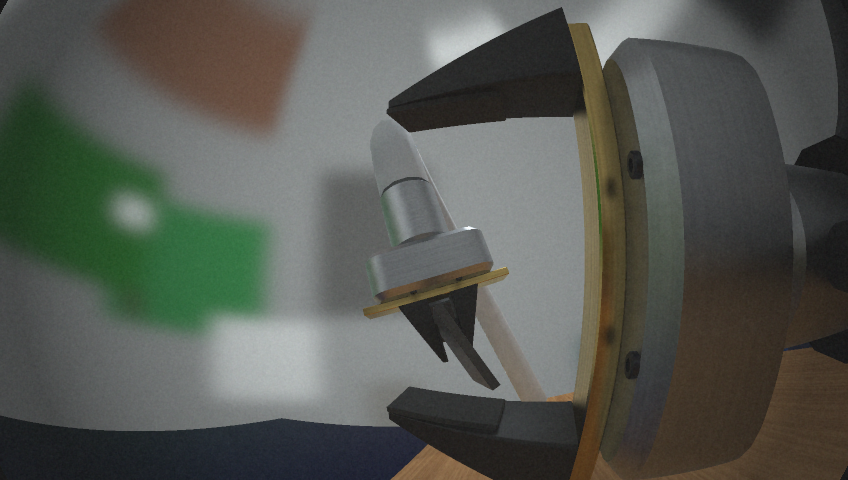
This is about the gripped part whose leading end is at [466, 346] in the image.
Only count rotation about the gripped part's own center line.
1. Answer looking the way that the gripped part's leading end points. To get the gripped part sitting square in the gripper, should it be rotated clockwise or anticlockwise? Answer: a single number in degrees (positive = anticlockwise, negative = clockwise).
18
